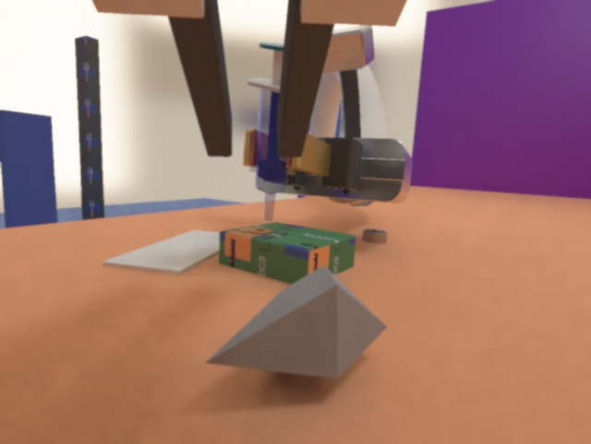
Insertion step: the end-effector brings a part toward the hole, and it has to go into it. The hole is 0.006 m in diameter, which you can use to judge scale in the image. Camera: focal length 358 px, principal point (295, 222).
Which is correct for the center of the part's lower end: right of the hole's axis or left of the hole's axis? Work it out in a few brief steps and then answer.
Tip at (268, 219), hole at (259, 230)
Gap along the axis ≈ 6.0 mm
Pushed straight in, it lands at (268, 230)
Its miss has a component of 8.2 px right
Scale that way ≈ 1.93 px/mm
Offset = 8.2 / 1.93 = 4.2 mm
Answer: right

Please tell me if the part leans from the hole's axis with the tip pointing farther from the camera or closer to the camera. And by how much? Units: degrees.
20 degrees farther

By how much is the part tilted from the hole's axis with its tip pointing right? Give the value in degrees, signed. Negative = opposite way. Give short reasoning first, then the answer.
Tip at (268, 219)
50 mm back along its center line: (275, 121)
If it were straight, that would be at (272, 119)
The difference has a component of 2.8 px right
At about 2.13 px/mm, that's 2.8 / 2.13 = 1.3 mm
Its top leans asin(1.3 / 50) = 1° that way, so its tip points left
Answer: -1
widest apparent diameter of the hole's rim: 12 px
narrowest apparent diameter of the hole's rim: 2 px
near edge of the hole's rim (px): (259, 231)
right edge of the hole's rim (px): (265, 230)
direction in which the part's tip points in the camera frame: [-0.10, 0.87, 0.48]
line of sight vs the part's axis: 61 degrees
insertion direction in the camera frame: [-0.05, 0.99, 0.16]
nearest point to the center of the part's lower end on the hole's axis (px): (260, 218)
